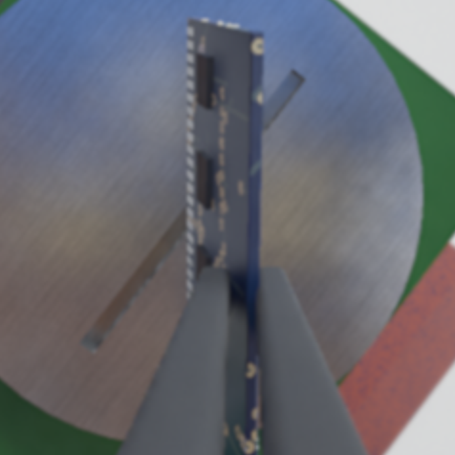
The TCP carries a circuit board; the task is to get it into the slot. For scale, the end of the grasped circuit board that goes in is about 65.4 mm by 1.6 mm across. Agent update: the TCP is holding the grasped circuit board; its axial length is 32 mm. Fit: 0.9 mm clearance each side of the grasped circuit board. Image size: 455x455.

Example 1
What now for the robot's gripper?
Tilt the circuit board's rear end 13° to the left and 8° toward the top of the picture, pivoting on its leading end. Roll it 39° clockwise, as seen from its rear end. Move the circuit board 1.8 mm toward the bottom of the picture. Then guide it straight in.

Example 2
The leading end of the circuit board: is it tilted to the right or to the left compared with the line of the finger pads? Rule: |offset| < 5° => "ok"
left

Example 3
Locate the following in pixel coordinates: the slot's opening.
[193, 210]

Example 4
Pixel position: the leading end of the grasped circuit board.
[191, 224]

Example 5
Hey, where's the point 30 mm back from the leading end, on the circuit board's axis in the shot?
[248, 297]

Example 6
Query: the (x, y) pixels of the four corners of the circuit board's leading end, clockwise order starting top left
[187, 25], [197, 25], [196, 407], [186, 408]

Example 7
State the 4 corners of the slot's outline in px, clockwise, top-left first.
[292, 68], [306, 79], [93, 353], [79, 343]

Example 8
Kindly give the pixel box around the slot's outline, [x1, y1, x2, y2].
[79, 68, 306, 353]

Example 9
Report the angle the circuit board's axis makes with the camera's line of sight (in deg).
22°

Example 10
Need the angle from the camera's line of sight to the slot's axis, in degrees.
8°

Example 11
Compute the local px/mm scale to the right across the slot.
5.2

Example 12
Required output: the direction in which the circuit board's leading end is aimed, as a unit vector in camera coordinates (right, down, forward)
[-0.29, -0.16, 0.94]

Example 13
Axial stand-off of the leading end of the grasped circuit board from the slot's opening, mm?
Unclear from nearly end-on: about 22 to 39 mm. A look from the side would help.

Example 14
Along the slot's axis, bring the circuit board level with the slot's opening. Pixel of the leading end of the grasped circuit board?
[191, 201]

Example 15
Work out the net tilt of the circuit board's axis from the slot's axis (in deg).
16°
